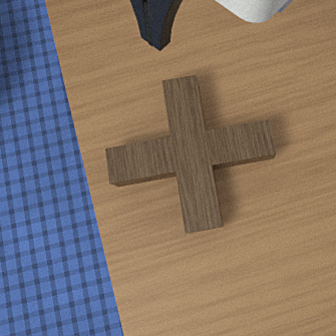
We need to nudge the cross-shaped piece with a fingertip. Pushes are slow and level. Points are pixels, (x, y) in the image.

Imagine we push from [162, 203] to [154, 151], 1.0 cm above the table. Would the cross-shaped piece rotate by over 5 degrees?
Yes.
